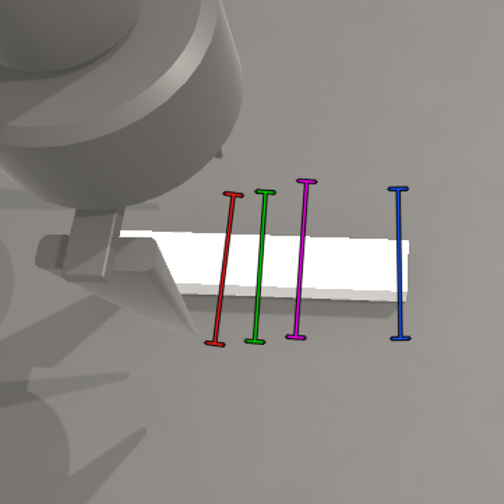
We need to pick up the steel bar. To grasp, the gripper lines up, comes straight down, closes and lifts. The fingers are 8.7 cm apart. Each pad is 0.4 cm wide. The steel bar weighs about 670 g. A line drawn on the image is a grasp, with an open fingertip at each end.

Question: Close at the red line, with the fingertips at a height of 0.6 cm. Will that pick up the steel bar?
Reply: Yes
